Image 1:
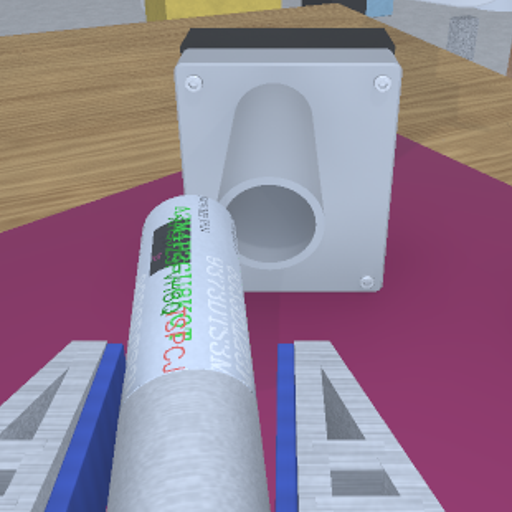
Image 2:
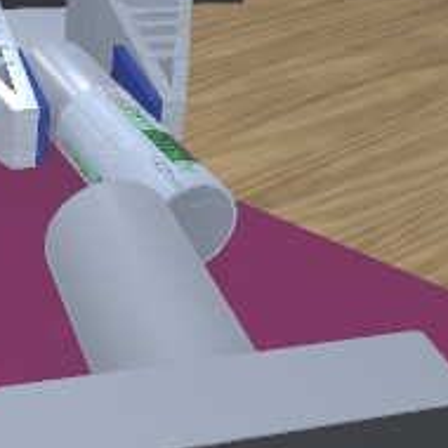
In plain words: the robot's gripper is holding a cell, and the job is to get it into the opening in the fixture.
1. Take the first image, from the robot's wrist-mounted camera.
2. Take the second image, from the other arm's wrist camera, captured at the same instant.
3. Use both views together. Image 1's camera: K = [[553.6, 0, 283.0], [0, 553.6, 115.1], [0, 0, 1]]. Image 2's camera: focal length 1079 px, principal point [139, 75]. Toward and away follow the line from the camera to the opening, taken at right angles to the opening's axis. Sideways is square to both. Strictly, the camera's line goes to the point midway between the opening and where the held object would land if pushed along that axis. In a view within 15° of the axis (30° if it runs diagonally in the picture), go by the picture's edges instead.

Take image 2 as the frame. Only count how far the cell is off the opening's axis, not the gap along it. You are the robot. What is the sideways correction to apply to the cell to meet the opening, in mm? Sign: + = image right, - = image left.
-13.3 mm
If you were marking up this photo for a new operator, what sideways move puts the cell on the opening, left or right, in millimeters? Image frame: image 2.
Left, 13.3 mm
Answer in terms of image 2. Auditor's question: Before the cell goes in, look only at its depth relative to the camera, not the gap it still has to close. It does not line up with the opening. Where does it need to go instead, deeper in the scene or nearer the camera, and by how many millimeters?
Nearer the camera, 8.7 mm
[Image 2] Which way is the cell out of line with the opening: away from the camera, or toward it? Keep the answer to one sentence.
It is out of line away from the camera.
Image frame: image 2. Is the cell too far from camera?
Yes
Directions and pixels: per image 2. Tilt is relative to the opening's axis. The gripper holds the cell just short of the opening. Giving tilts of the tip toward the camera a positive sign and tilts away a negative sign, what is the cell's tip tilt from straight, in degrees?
-4°
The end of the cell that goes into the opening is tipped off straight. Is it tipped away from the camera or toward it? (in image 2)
away
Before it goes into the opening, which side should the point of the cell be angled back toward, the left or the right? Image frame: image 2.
It should be angled back toward the left.
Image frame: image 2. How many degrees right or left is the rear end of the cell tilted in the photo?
8° left.
